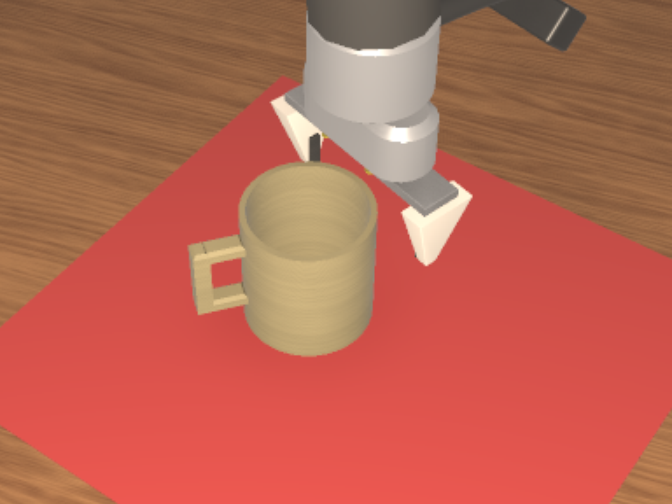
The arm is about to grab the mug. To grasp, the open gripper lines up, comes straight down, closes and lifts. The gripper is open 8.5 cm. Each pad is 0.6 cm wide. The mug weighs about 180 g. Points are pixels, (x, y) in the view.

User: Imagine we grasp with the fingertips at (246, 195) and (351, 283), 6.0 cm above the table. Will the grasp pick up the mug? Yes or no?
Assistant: Yes
